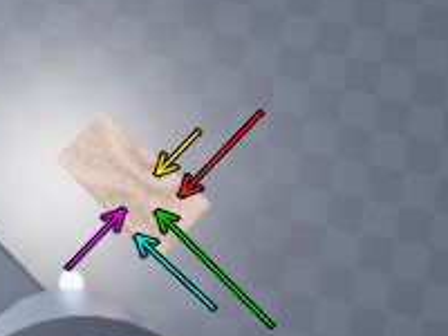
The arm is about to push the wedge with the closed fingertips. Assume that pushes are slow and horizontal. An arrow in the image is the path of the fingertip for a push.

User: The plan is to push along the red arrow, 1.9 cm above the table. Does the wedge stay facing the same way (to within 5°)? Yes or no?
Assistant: No
